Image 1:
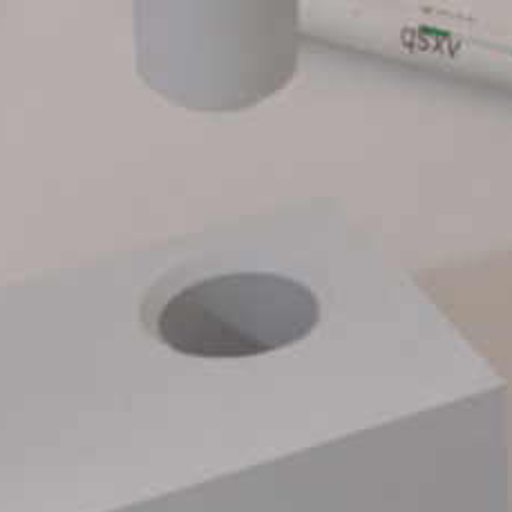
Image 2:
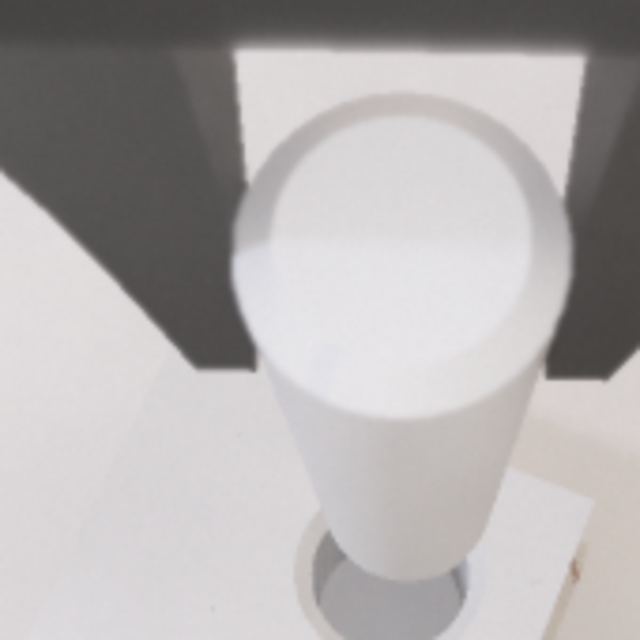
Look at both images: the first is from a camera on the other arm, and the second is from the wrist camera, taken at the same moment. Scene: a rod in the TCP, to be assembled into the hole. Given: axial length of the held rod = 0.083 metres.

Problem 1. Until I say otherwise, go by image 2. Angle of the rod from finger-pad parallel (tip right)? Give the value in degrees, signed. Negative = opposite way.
1
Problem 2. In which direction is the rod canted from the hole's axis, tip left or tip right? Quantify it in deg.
Right, 1°
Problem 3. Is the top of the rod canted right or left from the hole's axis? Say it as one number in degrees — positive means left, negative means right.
1
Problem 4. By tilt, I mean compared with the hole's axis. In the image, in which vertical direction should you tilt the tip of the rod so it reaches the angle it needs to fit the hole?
Down
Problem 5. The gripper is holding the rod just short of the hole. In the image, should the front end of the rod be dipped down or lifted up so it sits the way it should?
down
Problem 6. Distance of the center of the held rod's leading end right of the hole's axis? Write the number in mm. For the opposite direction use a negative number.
2
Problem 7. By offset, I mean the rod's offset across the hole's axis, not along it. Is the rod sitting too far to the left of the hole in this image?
No
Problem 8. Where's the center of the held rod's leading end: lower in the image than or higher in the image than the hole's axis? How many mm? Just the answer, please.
Higher, 1 mm
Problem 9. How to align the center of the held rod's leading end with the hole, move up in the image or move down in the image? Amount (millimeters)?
Down, 1 mm
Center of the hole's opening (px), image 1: (236, 301)
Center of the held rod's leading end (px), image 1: (217, 78)
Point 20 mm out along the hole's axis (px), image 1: (215, 134)
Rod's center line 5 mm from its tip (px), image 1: (216, 34)
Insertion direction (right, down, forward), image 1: [0.09, 0.76, 0.64]
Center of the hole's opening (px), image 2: (390, 571)
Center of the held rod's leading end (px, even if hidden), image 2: (407, 500)
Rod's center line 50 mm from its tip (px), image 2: (404, 390)
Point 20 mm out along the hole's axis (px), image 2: (389, 521)
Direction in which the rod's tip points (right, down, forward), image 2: [0.05, 0.18, 0.98]
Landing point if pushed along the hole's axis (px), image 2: (405, 566)
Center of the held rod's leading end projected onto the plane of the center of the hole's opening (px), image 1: (244, 292)
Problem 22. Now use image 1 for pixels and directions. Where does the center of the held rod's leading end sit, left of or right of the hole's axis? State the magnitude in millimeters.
Right, 1 mm
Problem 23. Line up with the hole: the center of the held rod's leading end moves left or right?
Left
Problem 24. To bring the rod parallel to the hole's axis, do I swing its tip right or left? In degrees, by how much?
Right, 5°
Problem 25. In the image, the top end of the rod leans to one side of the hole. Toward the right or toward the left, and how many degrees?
Toward the right, 5°
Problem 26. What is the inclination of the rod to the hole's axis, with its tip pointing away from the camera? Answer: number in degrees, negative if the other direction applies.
7
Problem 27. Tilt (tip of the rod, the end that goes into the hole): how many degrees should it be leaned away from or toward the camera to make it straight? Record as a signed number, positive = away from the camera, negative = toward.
-7°
